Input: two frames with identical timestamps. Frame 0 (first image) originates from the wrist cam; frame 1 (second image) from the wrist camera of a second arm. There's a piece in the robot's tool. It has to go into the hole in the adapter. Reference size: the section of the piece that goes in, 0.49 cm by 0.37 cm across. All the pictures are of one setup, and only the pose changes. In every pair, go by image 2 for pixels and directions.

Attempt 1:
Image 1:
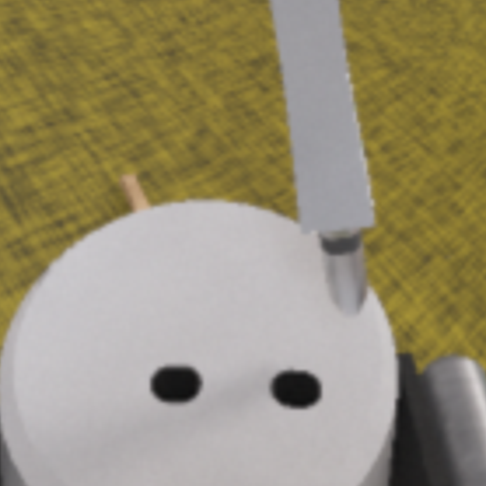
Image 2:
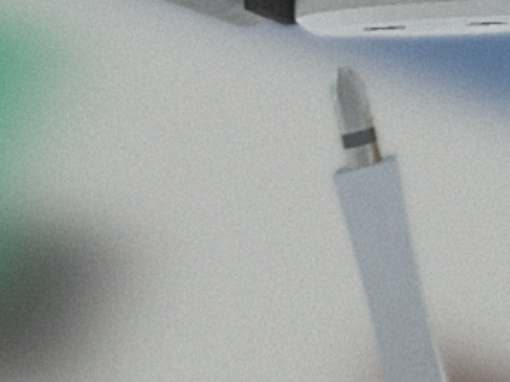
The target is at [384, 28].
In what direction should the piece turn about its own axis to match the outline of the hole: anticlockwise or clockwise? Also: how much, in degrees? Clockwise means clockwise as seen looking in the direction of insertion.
0.0 degrees

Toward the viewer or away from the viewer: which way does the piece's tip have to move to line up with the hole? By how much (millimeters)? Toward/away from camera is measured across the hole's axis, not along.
Toward, 6.7 mm

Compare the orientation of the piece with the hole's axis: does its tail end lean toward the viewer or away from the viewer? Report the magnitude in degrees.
Away, 3.2 degrees

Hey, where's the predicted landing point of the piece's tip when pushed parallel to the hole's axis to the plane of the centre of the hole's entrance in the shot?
[341, 32]

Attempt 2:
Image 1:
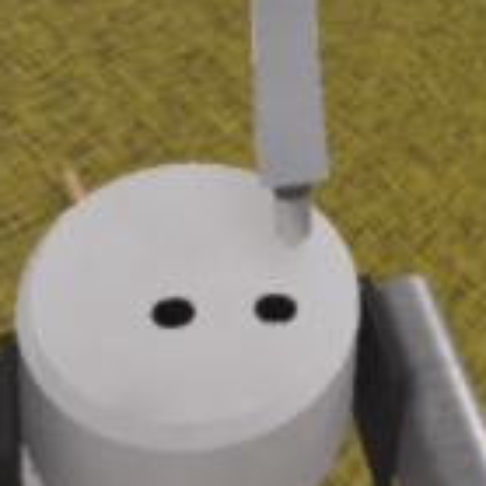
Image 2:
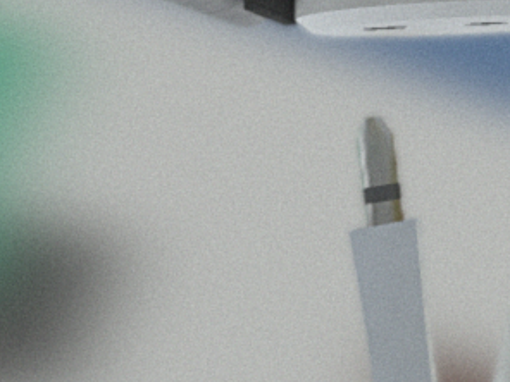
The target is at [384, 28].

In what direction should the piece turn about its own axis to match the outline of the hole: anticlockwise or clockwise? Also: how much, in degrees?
Clockwise, 2.4 degrees

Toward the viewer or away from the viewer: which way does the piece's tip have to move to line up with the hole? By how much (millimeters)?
Away, 1.0 mm

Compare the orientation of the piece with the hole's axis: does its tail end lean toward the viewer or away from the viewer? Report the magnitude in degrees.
Toward, 6.2 degrees

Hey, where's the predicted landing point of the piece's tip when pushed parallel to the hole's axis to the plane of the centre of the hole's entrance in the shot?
[369, 28]

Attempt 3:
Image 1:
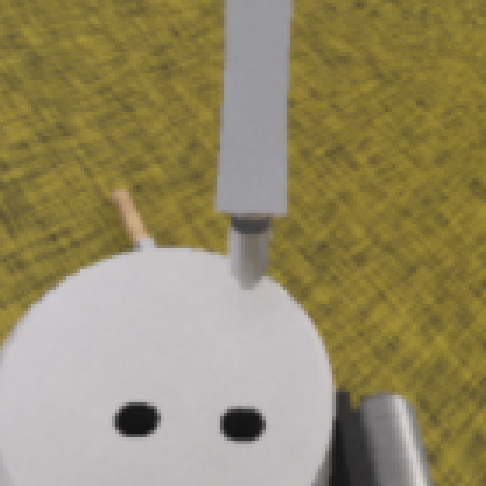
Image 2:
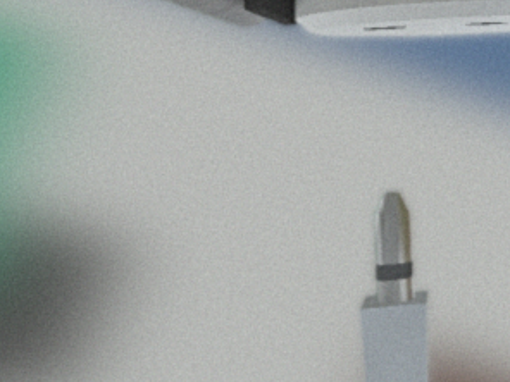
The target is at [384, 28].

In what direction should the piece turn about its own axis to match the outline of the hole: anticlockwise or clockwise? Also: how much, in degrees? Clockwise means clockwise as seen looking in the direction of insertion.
0.0 degrees

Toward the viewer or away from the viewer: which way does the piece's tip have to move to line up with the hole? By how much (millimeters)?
0.0 mm

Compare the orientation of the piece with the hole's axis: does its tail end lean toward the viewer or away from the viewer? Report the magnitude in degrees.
0.0 degrees

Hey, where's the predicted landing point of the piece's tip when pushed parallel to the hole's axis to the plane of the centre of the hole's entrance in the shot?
[384, 28]

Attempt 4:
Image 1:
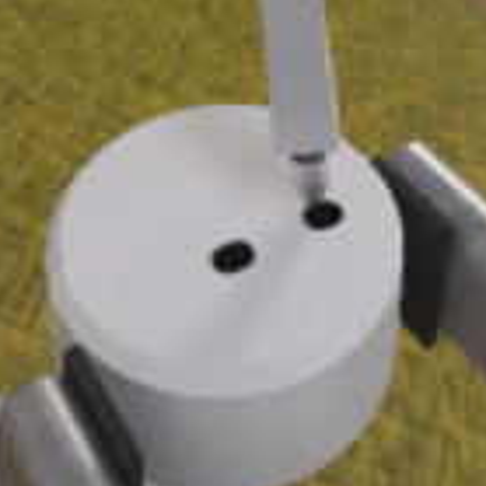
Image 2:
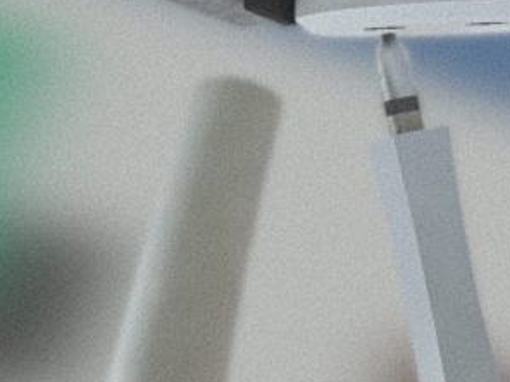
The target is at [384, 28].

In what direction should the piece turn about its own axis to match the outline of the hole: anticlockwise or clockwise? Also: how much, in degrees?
Anticlockwise, 30.7 degrees

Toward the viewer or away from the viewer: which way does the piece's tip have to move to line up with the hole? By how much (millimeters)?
Toward, 2.5 mm

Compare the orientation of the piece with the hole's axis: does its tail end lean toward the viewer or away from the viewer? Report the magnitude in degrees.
Toward, 6.2 degrees

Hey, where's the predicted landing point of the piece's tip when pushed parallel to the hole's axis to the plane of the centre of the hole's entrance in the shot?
[386, 29]

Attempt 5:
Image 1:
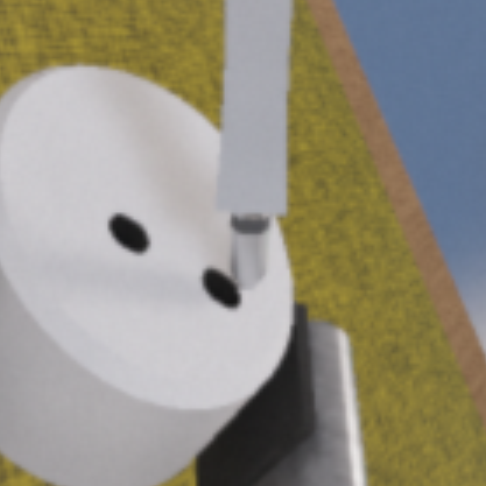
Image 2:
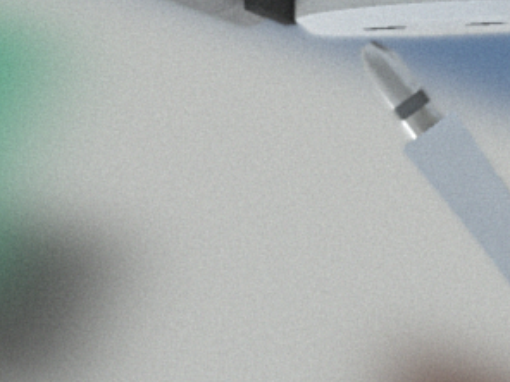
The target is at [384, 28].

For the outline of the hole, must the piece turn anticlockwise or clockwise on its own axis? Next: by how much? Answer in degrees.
0.0 degrees

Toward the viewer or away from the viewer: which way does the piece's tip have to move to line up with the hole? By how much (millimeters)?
Toward, 0.6 mm

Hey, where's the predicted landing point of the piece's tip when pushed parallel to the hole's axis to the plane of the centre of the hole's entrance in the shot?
[365, 29]
